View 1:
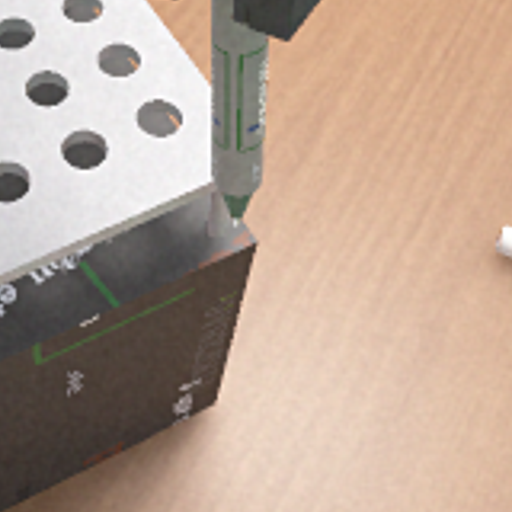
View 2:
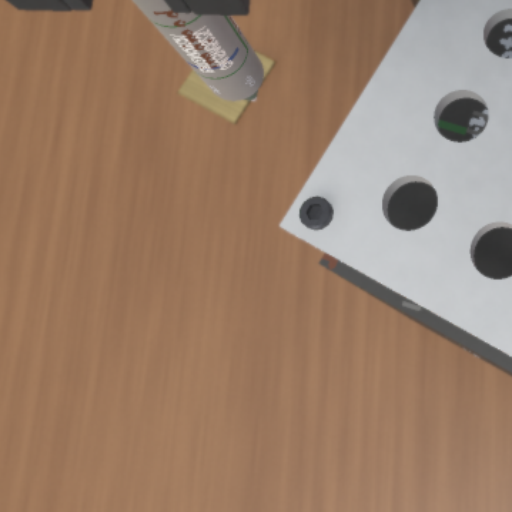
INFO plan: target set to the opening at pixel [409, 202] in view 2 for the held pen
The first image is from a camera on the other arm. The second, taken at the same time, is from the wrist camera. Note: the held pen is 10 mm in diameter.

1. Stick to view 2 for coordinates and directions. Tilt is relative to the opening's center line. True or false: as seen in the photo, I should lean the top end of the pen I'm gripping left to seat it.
True
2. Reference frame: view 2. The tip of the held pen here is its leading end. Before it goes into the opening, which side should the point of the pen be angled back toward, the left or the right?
It should be angled back toward the right.
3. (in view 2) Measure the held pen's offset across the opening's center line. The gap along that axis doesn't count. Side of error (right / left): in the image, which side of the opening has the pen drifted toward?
Left
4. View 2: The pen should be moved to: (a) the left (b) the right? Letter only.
b
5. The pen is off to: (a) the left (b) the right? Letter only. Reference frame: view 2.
a
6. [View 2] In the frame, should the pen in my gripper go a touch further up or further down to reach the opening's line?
down
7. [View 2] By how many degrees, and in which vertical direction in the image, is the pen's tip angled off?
3° up
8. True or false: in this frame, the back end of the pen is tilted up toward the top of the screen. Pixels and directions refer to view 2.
False
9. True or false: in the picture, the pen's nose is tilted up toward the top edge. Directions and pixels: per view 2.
True
